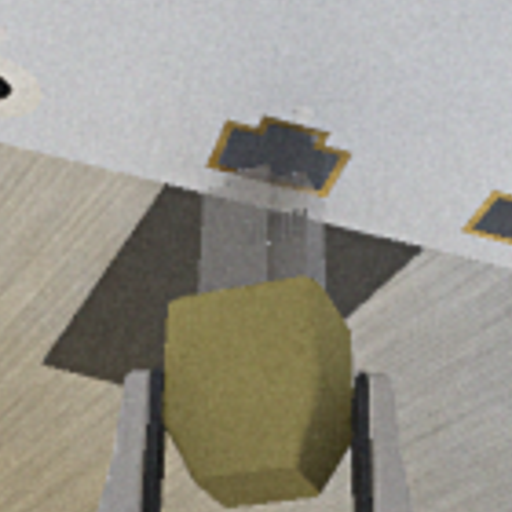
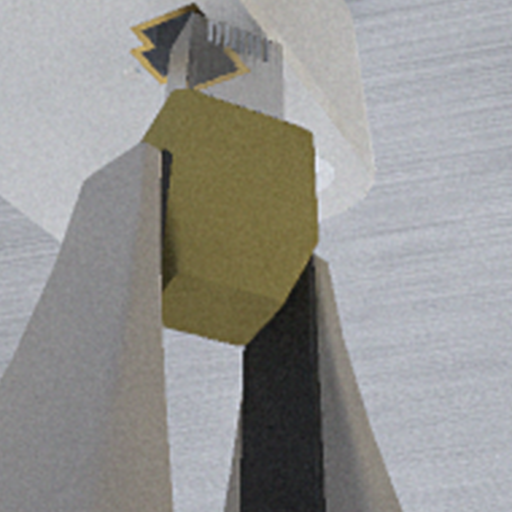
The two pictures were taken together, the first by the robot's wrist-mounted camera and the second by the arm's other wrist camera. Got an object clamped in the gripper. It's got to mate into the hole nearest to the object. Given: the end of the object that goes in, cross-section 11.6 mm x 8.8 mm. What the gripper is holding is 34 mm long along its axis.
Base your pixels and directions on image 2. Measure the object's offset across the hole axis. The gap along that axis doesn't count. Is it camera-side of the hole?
Yes.

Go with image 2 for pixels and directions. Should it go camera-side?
No.

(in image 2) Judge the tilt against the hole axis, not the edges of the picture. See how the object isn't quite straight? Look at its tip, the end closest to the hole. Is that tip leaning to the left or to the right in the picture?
Right

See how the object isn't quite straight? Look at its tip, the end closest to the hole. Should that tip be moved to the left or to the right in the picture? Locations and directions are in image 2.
Left

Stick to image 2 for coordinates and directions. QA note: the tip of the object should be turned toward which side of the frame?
Left

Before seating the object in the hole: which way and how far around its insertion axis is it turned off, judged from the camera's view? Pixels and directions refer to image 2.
counterclockwise 36.3°

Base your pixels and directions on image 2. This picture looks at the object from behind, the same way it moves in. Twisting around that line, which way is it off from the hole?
Counterclockwise.

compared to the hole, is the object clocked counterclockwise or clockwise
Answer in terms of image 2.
counterclockwise

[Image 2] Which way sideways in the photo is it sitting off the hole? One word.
right

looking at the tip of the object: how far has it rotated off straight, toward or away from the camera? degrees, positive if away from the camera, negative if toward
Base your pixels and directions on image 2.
+3.9°

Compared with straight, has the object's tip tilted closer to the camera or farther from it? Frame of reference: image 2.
Farther from the camera.
